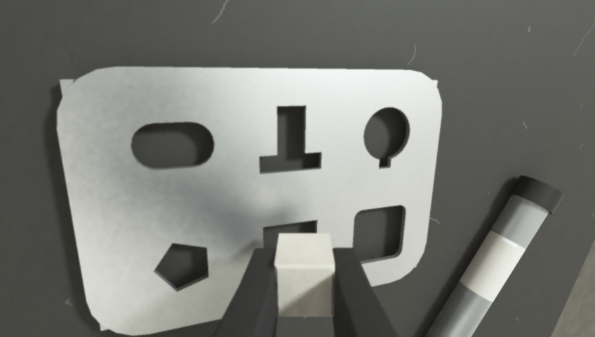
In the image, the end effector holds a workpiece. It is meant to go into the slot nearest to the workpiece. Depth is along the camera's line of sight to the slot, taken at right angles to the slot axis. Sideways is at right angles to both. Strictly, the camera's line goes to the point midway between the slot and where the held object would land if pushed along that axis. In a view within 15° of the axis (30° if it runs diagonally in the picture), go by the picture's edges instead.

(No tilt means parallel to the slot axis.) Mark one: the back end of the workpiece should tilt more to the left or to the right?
right
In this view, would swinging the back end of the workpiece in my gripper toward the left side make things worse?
Yes
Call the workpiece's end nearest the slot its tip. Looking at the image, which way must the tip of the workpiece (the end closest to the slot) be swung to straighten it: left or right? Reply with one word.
left
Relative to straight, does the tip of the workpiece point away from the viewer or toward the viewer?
away
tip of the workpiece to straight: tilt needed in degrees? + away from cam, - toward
-12°
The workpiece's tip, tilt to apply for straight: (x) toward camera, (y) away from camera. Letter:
x
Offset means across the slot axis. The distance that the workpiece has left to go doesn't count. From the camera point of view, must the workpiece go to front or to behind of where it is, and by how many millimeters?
To behind, 2.9 mm
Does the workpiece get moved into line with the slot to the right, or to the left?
left
